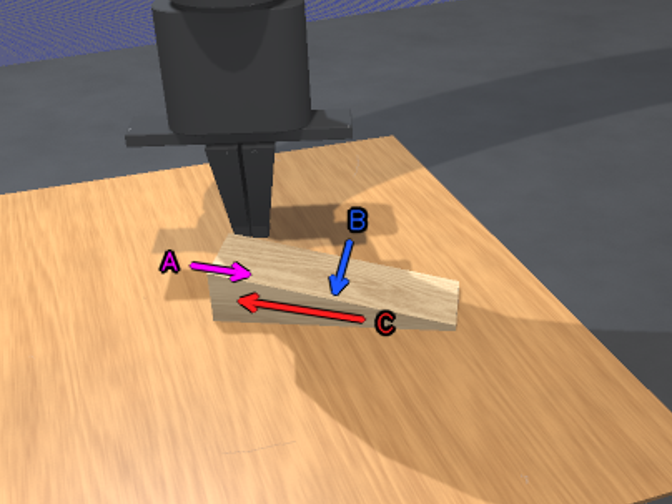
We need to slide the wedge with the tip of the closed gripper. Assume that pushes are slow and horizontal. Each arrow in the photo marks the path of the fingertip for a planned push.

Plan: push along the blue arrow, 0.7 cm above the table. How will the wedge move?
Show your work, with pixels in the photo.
The push goes from (349, 242) to (335, 292).
In the photo, it goes mostly down.
The center of mass is at (308, 286).
The push's line passes right of the center of mass.
Pushing down, right of the center of mass, turns it clockwise.
Answer: It slides, and turns clockwise by about 25° (seen from above).
